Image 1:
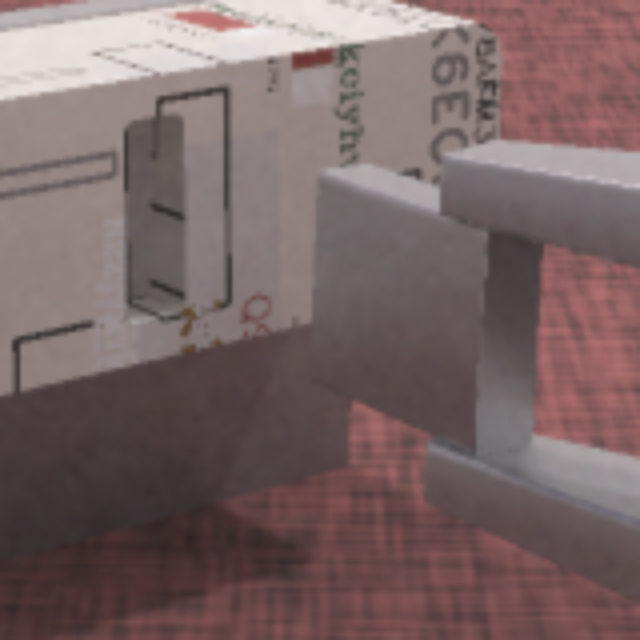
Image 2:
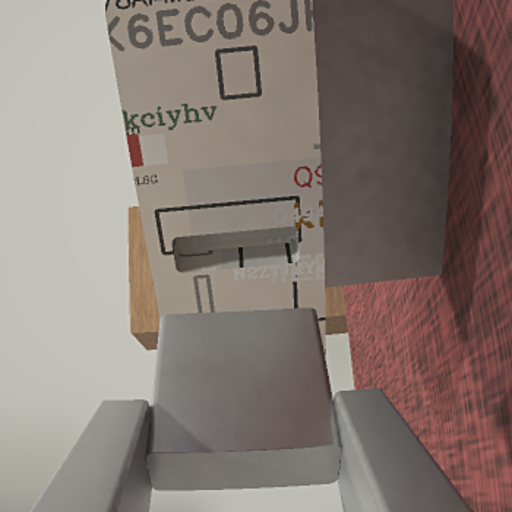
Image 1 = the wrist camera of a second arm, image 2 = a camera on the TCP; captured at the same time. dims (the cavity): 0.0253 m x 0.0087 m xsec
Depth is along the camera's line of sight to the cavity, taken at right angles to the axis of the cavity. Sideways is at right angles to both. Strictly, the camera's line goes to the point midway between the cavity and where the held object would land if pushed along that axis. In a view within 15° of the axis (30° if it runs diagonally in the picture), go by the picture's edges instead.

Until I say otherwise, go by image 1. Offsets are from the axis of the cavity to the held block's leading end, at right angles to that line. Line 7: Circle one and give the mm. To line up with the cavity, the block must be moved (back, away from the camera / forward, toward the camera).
Forward, toward the camera, 4.1 mm
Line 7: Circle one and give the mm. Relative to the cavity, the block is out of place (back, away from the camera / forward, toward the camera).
Back, away from the camera, 4.1 mm
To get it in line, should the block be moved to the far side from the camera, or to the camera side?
To the camera side, 4.1 mm.
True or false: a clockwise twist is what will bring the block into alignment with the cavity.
False
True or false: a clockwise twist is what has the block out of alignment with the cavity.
True
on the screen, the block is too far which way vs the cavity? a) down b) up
b
